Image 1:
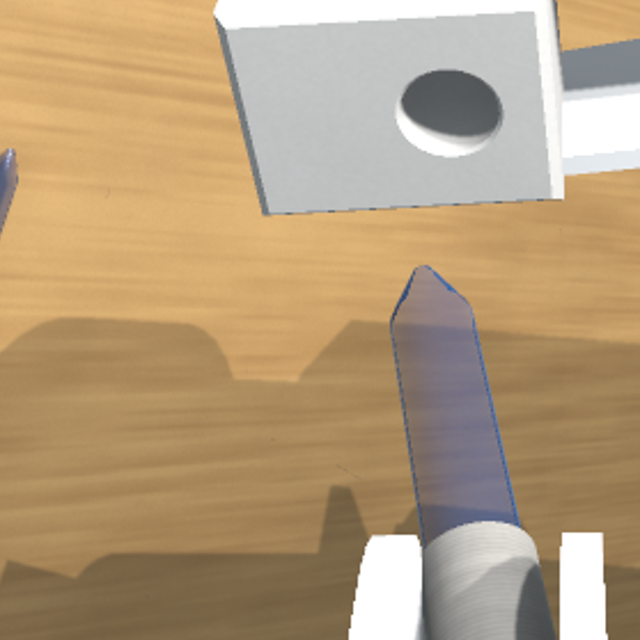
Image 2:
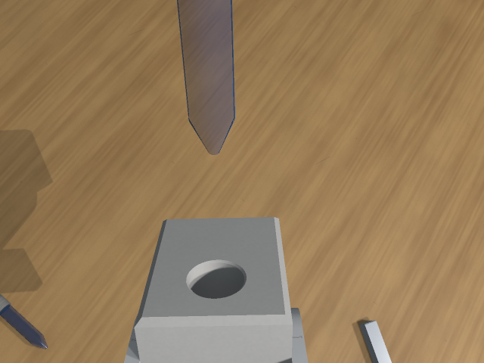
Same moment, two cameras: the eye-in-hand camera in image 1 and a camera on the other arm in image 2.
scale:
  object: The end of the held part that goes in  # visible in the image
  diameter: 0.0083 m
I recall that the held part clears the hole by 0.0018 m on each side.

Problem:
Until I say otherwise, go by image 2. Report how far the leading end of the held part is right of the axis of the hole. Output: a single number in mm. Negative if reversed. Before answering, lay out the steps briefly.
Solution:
Tip at [214, 151], hole at [216, 278]
Gap along the axis ≈ 29.0 mm
Pushed straight in, it lands at [220, 275]
Its miss has a component of 4.7 px right
Scale that way ≈ 4.69 px/mm
Offset = 4.7 / 4.69 = 1.0 mm
=> 1.0

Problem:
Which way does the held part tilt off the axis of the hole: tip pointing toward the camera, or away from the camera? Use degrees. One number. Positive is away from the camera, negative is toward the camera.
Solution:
11

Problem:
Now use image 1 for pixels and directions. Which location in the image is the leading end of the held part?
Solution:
[422, 272]

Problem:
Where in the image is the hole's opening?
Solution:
[449, 113]

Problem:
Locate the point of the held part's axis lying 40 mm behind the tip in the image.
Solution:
[482, 594]

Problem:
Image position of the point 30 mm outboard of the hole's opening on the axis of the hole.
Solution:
[431, 285]

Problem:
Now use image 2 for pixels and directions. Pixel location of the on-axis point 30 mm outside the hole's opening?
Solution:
[208, 148]

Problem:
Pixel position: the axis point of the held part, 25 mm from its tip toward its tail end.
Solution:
[205, 18]

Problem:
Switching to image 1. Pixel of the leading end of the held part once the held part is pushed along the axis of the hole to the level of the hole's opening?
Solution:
[441, 107]

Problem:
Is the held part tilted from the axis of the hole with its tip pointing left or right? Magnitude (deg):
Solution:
left, 11°
